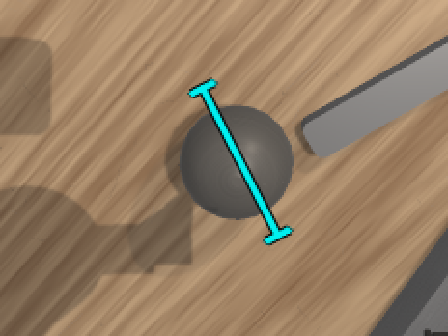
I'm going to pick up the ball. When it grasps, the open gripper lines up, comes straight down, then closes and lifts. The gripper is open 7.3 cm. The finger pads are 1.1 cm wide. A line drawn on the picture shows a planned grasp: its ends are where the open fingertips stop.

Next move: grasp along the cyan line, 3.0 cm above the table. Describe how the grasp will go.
It's held firmly, and lifts cleanly.
